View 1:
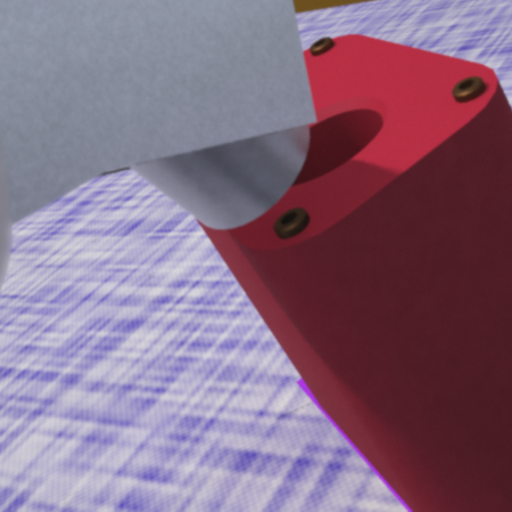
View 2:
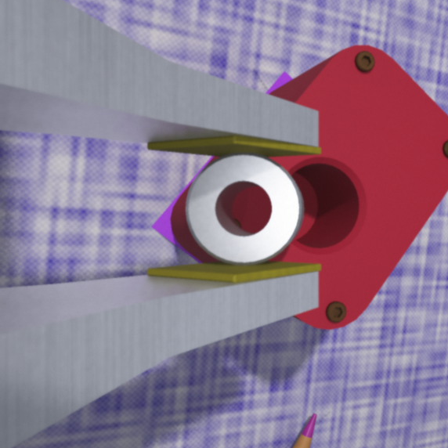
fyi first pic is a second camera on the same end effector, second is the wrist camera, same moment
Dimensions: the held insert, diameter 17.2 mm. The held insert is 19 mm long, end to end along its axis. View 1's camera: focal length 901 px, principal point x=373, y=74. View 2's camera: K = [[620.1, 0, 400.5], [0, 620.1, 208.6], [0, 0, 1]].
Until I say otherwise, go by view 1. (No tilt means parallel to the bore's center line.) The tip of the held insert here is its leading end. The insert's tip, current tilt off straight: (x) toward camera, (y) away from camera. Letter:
y
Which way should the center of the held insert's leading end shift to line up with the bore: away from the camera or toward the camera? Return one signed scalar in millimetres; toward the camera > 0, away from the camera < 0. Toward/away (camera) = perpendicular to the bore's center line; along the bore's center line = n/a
-13
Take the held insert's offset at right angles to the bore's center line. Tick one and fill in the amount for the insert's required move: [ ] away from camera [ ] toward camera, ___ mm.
Away from camera, 13 mm
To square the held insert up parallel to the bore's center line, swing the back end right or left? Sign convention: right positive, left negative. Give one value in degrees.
13
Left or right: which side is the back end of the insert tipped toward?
Left
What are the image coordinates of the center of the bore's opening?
x=321, y=140
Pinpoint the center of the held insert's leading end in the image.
x=249, y=163
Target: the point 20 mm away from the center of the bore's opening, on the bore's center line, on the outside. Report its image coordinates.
x=248, y=13
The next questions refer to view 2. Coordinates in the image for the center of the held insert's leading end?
x=256, y=209
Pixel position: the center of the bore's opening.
x=322, y=205
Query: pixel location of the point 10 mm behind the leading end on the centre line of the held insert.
x=250, y=209
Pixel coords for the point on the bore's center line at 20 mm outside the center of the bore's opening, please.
x=363, y=205
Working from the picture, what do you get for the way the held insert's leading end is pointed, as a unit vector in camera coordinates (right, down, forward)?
[-0.13, 0.01, 0.99]
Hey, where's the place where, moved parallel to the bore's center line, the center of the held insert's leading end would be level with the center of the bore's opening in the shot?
x=245, y=209
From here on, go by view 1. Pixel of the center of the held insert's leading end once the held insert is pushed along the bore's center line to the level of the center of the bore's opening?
x=280, y=214
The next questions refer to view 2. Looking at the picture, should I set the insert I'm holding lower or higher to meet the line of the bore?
higher
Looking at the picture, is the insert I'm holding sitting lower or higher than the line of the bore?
lower
